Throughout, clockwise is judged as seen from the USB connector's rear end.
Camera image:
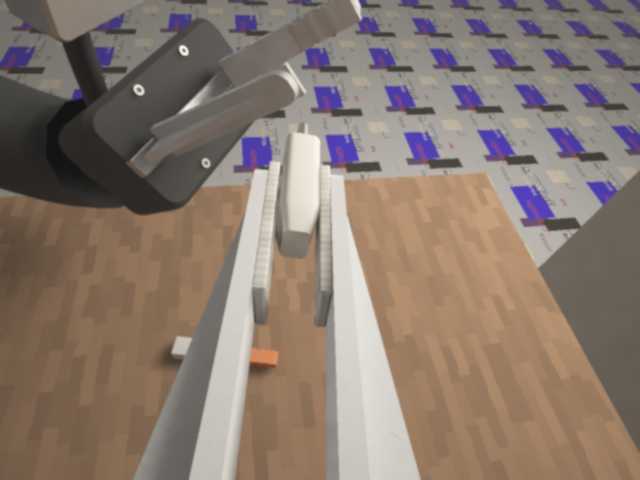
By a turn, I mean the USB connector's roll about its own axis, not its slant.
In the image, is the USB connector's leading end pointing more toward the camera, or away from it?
Away
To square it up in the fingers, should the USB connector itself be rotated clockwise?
No
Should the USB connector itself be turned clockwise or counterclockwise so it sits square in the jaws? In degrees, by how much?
Counterclockwise, 6.4°
